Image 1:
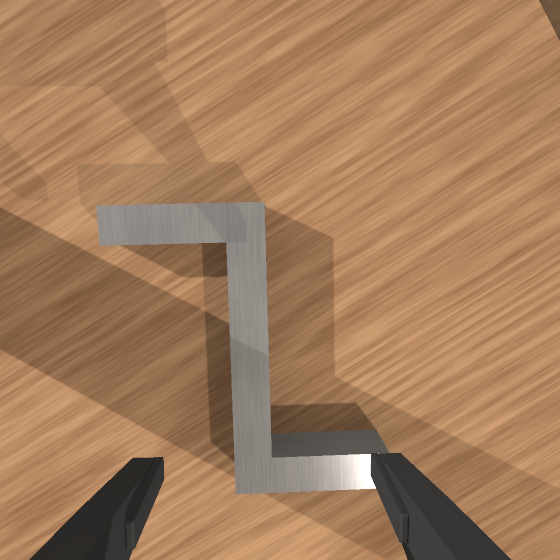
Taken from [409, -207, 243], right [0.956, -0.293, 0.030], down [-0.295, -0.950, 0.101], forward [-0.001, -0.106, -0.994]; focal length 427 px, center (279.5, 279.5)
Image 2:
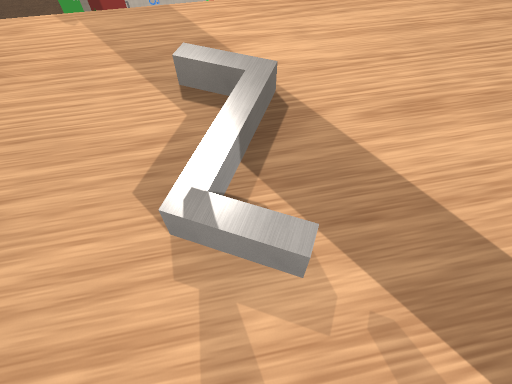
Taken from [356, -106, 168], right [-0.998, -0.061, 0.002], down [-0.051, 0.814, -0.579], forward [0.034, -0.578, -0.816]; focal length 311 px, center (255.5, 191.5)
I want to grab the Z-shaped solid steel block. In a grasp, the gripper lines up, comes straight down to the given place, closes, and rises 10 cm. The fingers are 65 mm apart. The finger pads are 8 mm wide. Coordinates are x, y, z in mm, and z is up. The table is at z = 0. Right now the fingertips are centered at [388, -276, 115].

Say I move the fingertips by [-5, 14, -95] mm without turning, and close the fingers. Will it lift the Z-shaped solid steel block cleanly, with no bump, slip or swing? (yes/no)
yes

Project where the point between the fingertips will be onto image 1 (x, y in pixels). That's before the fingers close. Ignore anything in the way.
[250, 349]

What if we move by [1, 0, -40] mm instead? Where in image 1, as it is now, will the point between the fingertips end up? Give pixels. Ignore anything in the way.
[270, 412]

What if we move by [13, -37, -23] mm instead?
[330, 512]

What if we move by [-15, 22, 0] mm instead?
[201, 417]

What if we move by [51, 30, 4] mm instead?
[401, 332]

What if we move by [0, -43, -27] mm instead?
[300, 527]

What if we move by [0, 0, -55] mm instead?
[267, 399]

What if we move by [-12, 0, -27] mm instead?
[236, 437]

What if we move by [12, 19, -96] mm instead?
[278, 331]
